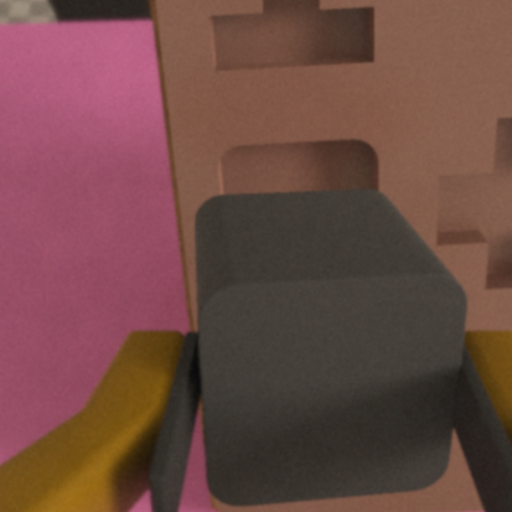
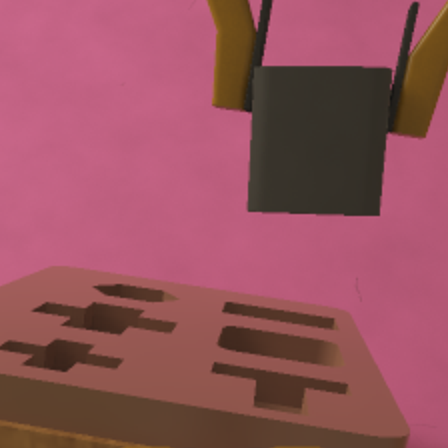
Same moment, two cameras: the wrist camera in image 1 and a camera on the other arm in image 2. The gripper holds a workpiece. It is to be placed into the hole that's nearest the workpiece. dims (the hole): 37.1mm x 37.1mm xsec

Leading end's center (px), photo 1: [295, 283]
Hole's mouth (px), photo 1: [300, 218]
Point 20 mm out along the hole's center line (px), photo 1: [304, 250]
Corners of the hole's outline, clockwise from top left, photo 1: [215, 146], [378, 137], [378, 284], [229, 293]
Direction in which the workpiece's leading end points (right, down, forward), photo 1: [-0.13, -0.40, 0.91]
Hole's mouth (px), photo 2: [280, 345]
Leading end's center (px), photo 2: [312, 211]
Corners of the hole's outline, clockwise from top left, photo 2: [223, 324], [337, 342], [346, 369], [215, 348]
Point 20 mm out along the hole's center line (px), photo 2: [291, 279]
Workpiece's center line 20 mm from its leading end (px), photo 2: [317, 139]
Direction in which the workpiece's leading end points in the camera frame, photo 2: [-0.03, 0.97, 0.24]
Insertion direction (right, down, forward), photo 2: [-0.14, 0.96, 0.26]
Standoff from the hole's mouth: 40.4 mm
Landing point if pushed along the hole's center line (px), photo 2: [288, 347]
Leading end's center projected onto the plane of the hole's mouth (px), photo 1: [289, 211]

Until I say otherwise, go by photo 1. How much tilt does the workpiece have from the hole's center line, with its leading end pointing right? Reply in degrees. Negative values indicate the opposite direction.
-6

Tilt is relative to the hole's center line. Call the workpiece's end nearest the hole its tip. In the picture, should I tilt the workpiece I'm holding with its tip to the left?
No

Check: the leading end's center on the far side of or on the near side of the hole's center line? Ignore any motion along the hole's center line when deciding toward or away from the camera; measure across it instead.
Near side

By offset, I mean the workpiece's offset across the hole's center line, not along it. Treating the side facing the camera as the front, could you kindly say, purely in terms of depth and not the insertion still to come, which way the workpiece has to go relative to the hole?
Toward the back

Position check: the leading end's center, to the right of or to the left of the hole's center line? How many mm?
2.5 mm left

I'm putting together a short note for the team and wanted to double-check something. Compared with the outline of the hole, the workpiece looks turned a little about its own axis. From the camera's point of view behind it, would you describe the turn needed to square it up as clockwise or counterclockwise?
Counterclockwise

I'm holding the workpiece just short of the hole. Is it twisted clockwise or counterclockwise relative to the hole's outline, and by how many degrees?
Clockwise, 3 degrees.

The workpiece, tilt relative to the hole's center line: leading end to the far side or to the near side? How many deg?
1 degree to the near side

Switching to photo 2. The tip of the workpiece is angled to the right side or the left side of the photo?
It is angled to the right side.

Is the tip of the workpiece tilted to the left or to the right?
The tip is tilted to the right.
